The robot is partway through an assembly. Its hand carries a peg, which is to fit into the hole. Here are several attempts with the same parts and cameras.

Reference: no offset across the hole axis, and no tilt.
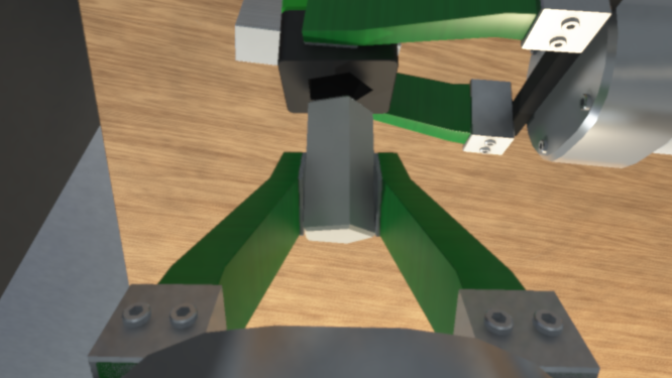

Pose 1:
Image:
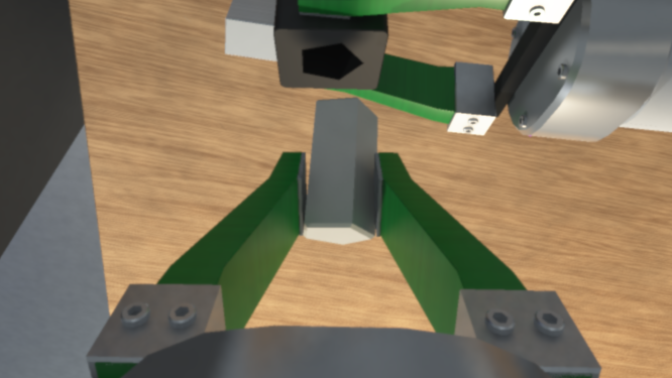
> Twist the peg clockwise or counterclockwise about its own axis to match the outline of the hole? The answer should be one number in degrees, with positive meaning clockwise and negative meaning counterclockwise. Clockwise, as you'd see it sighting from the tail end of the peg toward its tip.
-2.7

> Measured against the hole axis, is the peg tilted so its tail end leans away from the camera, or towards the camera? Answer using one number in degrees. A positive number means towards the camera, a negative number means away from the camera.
0.3

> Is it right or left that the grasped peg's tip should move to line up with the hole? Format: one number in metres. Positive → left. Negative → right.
0.0050

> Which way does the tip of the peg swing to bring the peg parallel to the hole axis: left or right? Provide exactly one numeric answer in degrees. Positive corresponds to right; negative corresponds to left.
-3.2

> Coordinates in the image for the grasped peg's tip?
(343, 111)

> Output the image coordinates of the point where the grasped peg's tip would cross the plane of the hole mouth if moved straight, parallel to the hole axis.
(343, 62)

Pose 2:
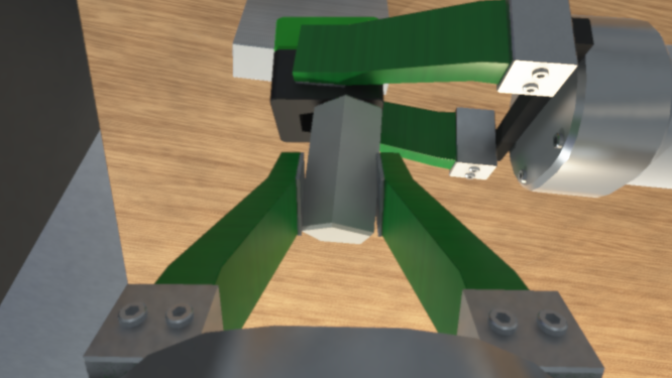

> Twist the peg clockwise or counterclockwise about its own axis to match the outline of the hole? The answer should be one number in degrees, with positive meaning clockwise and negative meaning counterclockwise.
25.2

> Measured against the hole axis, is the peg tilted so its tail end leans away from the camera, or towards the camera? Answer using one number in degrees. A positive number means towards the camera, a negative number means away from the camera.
0.3

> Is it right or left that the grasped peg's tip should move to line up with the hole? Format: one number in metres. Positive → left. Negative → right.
0.0077

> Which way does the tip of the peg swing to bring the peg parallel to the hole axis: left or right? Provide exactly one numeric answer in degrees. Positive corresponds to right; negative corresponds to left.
-5.2

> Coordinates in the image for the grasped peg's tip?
(349, 110)

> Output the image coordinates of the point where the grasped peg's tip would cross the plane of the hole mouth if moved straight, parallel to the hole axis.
(349, 107)

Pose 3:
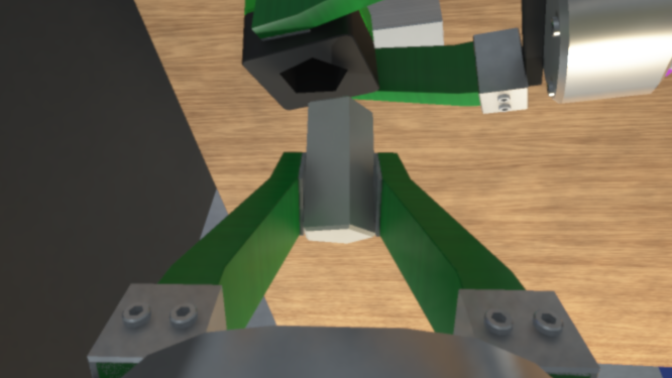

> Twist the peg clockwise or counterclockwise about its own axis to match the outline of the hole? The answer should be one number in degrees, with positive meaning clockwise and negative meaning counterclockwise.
-18.5

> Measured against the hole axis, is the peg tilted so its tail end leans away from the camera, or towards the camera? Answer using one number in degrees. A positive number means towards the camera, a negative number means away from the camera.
-1.4

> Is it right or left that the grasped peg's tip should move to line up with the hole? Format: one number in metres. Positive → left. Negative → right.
0.0076

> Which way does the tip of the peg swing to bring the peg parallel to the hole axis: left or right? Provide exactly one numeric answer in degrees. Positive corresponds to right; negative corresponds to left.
-3.6

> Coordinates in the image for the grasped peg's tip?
(337, 110)

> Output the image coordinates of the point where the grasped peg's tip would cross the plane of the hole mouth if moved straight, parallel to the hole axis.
(335, 80)

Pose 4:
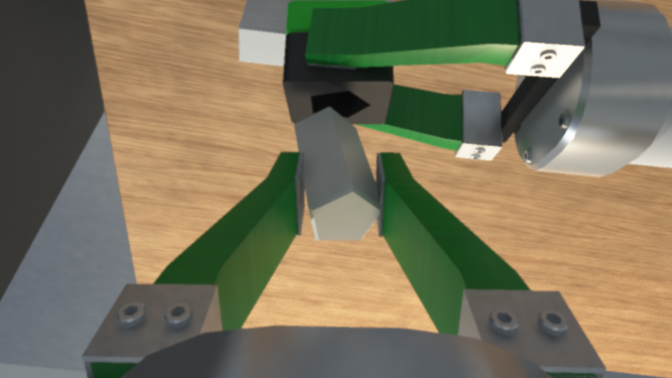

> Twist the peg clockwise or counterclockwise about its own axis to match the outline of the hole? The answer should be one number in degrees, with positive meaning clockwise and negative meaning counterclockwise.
4.5

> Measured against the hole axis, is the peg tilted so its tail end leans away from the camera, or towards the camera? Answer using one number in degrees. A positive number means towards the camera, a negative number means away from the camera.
31.6

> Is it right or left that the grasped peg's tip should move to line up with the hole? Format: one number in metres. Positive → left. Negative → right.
-0.0054

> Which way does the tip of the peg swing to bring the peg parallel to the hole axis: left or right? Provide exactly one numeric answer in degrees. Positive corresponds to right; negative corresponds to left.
9.8

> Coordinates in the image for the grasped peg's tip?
(323, 133)

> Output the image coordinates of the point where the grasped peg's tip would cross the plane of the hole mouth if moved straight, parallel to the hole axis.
(323, 102)

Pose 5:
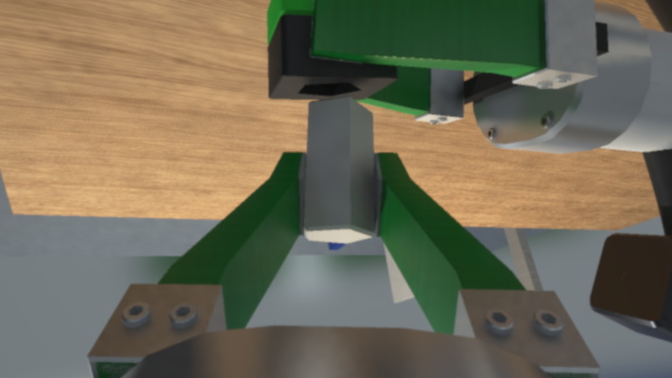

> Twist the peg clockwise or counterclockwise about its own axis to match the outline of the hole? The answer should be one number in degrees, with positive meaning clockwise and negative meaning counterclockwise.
14.6

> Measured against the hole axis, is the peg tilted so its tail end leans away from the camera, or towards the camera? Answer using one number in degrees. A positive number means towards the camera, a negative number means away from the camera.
17.5

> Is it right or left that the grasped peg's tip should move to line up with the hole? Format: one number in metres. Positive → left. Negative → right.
0.0029

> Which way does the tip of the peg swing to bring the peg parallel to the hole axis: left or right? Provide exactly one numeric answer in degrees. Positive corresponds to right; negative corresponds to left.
-2.8

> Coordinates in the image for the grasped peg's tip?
(337, 110)

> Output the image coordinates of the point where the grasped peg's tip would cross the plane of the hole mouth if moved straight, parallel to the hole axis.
(336, 86)

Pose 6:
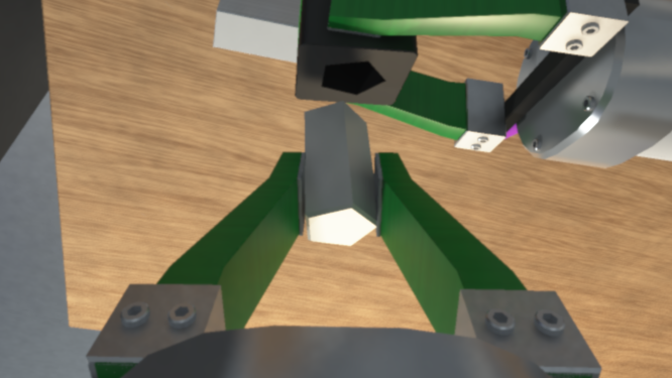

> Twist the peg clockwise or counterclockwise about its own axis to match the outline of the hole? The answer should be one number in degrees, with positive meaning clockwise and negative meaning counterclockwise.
7.6

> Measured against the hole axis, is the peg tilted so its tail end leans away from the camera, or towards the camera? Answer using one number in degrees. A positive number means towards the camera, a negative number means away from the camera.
17.9

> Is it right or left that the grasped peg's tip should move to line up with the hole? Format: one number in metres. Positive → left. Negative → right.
-0.0067

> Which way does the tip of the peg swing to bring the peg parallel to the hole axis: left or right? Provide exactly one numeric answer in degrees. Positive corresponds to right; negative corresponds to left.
3.7

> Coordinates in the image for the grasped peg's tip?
(332, 122)

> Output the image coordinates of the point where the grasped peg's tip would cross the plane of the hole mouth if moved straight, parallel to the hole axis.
(333, 89)

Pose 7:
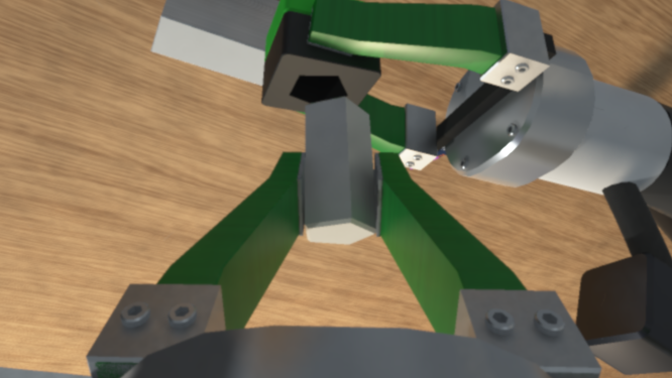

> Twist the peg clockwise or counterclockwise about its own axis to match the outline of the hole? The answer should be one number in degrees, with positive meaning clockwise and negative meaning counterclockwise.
20.7

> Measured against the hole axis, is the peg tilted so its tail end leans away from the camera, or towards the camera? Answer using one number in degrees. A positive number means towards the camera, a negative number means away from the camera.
2.1

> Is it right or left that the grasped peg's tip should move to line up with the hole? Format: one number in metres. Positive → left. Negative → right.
0.0058

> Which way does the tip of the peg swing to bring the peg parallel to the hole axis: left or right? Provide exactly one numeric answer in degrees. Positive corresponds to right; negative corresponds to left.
0.9

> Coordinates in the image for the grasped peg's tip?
(334, 113)

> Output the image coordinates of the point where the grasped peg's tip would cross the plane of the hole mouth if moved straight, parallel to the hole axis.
(333, 69)
